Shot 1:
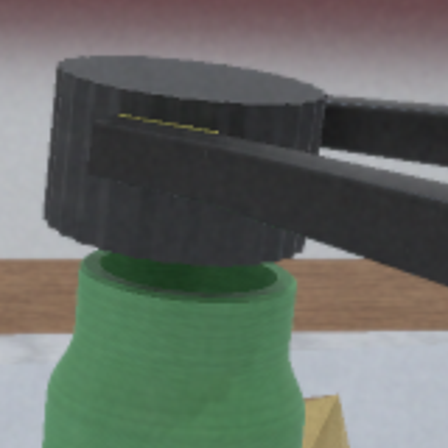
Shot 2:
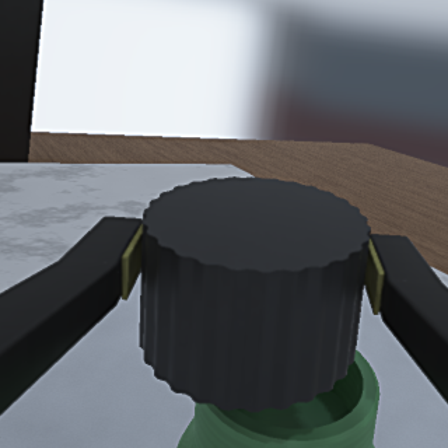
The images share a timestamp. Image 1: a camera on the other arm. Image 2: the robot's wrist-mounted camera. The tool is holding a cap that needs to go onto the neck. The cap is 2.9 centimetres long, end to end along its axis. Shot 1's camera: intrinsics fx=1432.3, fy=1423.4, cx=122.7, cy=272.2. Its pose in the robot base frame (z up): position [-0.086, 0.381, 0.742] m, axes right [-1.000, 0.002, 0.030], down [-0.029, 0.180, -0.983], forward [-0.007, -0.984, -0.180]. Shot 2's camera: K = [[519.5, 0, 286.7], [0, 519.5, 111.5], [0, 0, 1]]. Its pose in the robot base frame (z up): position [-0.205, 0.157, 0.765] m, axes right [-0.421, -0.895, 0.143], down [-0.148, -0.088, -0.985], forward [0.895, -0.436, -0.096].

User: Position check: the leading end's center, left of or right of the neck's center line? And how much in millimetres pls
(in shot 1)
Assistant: 4 mm left

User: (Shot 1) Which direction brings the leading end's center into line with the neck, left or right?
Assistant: Right

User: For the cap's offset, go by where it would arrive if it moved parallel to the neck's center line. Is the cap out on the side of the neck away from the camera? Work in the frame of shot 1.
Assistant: No

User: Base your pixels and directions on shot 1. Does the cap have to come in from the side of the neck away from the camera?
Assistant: No

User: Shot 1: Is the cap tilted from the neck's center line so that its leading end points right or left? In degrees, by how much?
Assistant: 2° left

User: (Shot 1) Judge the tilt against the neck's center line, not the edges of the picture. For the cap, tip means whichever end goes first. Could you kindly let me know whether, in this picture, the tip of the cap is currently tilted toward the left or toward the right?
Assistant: The tip is tilted toward the left.

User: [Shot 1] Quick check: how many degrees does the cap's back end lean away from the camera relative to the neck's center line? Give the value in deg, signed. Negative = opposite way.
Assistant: -2
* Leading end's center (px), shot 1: (173, 228)
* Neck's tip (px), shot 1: (188, 268)
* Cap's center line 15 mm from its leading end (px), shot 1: (182, 153)
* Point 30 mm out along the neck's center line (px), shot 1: (202, 122)
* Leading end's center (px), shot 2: (249, 329)
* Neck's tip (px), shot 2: (289, 371)
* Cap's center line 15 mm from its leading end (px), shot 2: (254, 272)
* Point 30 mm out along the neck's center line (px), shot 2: (302, 256)
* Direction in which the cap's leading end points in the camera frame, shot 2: [-0.08, 0.97, 0.21]
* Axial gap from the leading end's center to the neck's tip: 10 mm
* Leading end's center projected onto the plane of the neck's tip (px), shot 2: (246, 368)
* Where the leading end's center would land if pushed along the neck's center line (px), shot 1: (169, 279)
